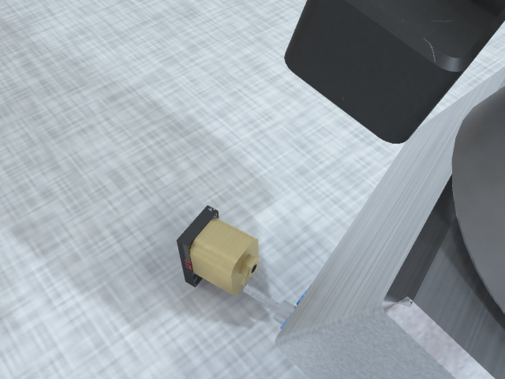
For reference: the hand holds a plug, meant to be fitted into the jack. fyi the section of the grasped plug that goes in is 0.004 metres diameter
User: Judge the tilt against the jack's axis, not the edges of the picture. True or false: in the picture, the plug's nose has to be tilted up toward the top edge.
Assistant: False
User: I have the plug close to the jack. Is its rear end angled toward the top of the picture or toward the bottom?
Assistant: Bottom
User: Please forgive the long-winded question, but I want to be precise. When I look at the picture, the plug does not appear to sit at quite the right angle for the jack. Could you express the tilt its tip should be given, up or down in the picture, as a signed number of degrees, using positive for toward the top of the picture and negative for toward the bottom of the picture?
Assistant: -3.3°
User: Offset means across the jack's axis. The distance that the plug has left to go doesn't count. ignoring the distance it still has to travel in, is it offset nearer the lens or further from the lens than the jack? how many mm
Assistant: nearer the lens, 4.1 mm
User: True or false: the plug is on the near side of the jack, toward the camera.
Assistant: True
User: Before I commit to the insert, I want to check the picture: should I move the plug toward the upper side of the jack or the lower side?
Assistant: Move it toward the upper side in the picture.
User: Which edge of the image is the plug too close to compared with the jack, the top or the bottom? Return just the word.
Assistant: bottom
